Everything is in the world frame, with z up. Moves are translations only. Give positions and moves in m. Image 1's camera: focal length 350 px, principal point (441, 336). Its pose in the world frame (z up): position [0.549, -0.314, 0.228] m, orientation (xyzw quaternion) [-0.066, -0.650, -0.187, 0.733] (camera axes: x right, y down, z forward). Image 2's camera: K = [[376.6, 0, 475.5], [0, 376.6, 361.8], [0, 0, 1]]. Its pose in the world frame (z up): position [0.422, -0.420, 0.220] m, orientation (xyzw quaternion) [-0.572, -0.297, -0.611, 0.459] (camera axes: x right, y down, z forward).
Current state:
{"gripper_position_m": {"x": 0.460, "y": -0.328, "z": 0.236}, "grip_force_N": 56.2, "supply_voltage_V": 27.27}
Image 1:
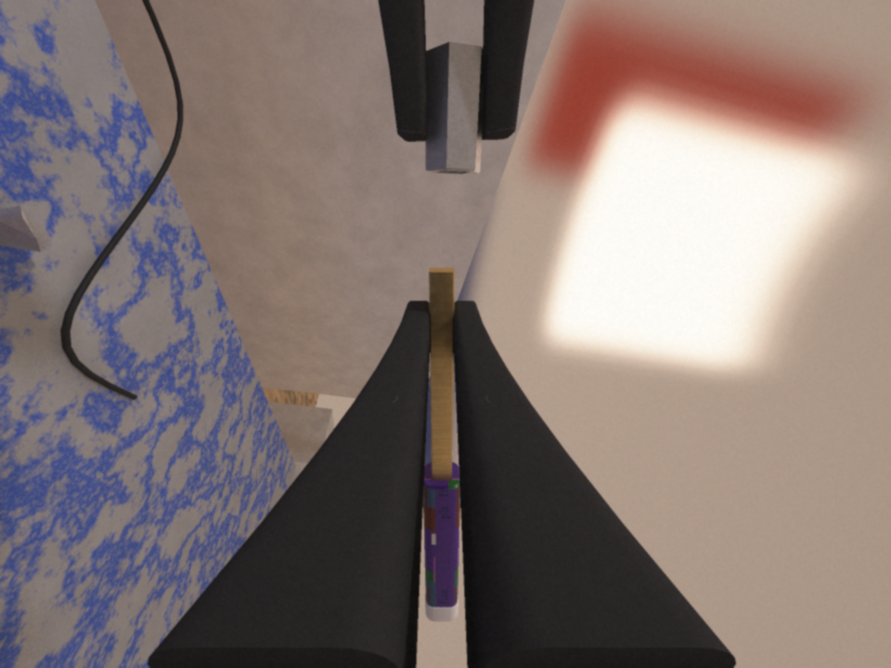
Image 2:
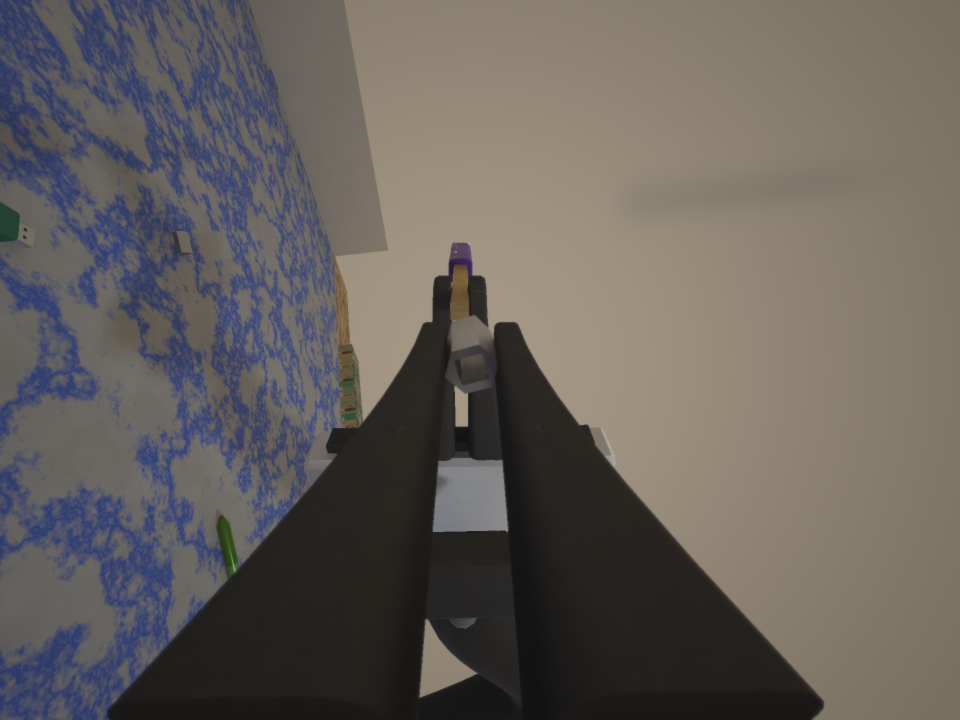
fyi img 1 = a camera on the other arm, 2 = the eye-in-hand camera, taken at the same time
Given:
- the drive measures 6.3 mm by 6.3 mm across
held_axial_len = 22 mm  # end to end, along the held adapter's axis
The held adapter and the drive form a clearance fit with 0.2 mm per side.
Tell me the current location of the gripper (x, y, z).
{"x": 0.460, "y": -0.328, "z": 0.236}
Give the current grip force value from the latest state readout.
56.2 N
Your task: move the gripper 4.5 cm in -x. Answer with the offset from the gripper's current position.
{"x": -0.045, "y": 0.000, "z": 0.000}
